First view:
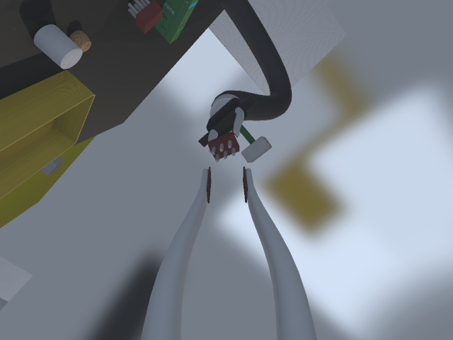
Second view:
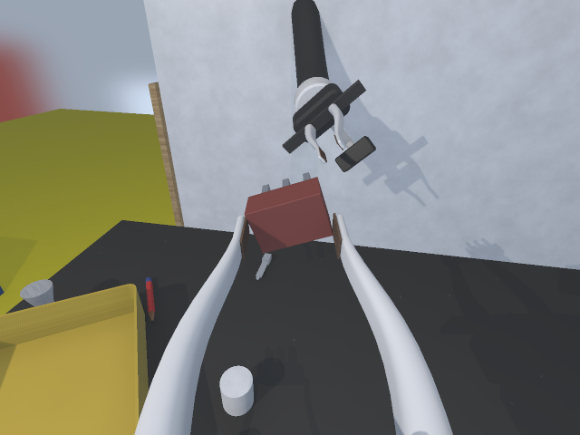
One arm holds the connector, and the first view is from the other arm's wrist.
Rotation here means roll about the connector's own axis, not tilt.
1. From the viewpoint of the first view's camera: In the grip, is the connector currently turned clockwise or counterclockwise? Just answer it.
Clockwise
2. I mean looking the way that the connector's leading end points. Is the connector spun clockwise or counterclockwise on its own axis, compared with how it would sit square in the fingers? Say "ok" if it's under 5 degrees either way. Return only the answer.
Counterclockwise
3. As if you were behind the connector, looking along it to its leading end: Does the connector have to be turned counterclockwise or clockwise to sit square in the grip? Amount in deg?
Clockwise, 17 degrees
